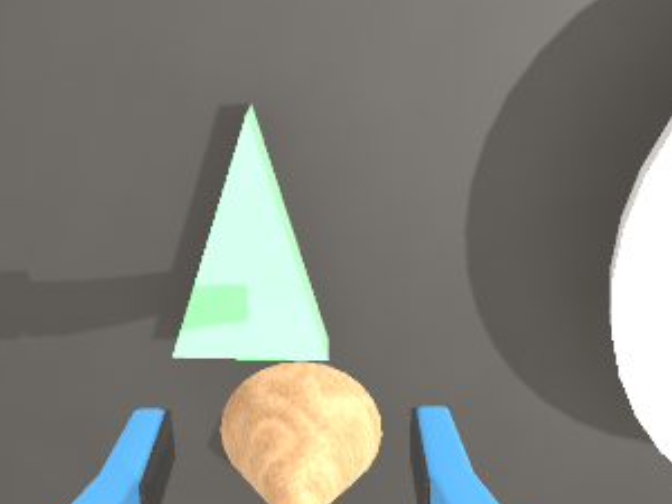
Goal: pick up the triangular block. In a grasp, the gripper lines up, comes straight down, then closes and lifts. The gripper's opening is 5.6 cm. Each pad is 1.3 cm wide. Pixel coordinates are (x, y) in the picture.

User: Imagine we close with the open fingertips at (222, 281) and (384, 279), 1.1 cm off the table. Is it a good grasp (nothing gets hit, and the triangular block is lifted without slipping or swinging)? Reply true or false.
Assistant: false
